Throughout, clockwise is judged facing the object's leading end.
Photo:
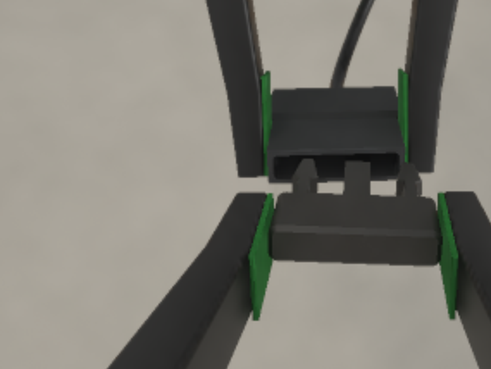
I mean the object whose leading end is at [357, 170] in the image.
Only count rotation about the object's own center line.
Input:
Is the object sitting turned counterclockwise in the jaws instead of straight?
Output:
yes
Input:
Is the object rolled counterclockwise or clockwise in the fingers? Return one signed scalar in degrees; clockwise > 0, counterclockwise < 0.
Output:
-3
